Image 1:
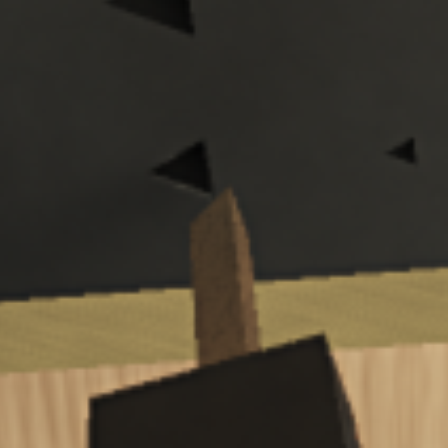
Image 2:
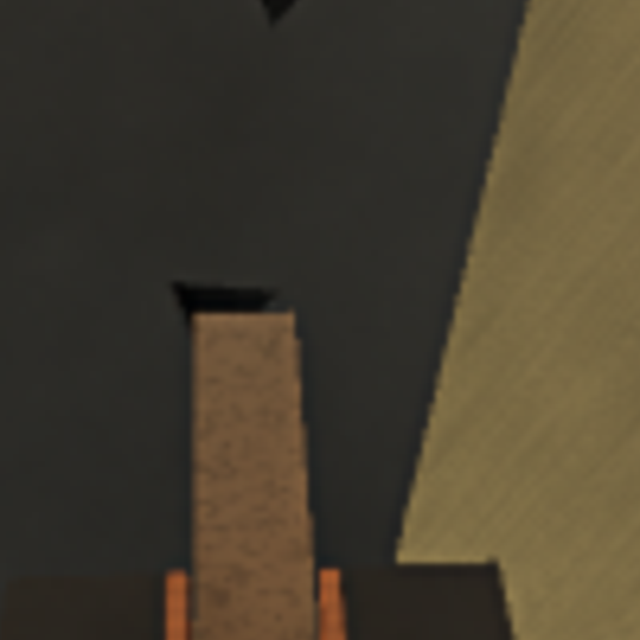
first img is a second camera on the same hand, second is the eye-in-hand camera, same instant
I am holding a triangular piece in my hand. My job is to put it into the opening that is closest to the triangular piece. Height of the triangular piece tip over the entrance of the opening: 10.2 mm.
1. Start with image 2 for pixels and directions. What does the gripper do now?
Tilt the triangular piece's rear end 4.8° right and 5.5° farther from the camera, pivoting on its leading end. Turn it 10.8° clockwise, as seen from its rear end. Move the triangular piece 1.7 mm left and 4.2 mm farther from the camera. Then guide it straight in.
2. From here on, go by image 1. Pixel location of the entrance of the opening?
(187, 170)
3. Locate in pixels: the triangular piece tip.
(222, 214)
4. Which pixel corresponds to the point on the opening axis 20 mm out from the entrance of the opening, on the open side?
(184, 264)
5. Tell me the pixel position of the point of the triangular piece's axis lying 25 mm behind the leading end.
(232, 324)
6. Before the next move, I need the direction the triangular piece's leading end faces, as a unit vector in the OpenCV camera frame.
[0.03, -0.33, 0.94]
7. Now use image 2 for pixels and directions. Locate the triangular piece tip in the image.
(245, 335)
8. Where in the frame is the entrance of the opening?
(219, 317)
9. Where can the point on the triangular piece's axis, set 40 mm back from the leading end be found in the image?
(255, 624)
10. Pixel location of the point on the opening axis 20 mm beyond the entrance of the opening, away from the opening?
(248, 455)
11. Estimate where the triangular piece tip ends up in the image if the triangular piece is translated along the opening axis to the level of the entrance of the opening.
(230, 269)
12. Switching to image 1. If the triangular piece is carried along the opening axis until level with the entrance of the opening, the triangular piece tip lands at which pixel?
(222, 169)
